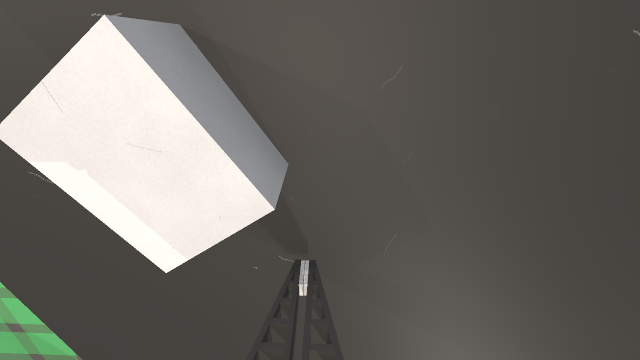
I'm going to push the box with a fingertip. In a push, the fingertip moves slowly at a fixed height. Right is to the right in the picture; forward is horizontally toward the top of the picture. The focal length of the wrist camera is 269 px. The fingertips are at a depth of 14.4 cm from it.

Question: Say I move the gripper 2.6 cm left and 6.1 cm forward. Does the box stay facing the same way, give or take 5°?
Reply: No.
